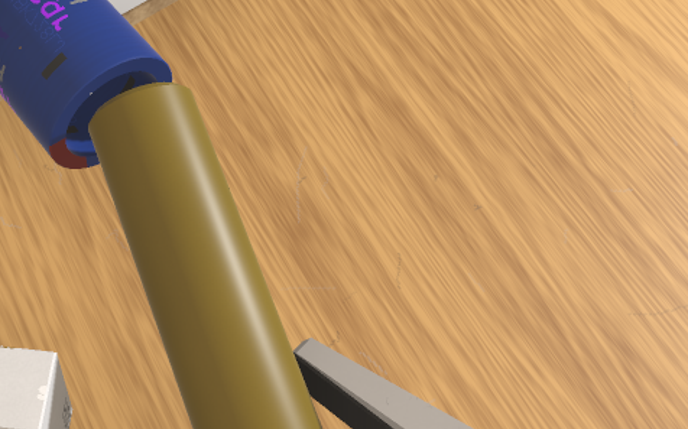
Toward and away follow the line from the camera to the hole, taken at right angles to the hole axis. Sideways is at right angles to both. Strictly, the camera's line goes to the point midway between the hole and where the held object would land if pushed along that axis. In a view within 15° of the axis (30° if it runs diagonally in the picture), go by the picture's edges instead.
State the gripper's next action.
Tilt the grasped object's back end 20 deg right and 8 deg to the near side, pivoting on its tip. Move the grasped object 6.9 mm left and 3.0 mm to the far side. Then push it straight in.
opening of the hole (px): [113, 114]
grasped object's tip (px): [138, 105]
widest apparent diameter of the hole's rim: 113 px
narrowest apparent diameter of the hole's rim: 57 px
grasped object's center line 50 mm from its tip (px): [200, 273]
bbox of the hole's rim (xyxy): [65, 71, 158, 156]
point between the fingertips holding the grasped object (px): [243, 414]
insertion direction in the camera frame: [-0.60, -0.67, 0.45]
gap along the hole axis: 4.9 mm
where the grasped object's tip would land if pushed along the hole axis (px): [128, 94]
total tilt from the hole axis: 21 deg
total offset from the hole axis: 7.6 mm
